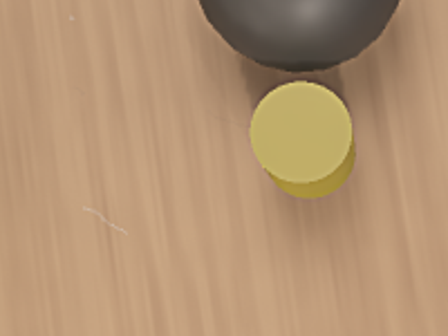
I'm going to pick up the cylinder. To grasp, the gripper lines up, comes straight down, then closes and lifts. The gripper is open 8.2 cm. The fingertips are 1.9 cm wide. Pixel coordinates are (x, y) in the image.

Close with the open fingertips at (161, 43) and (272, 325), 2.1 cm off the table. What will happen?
The fingers miss it, and close on air.
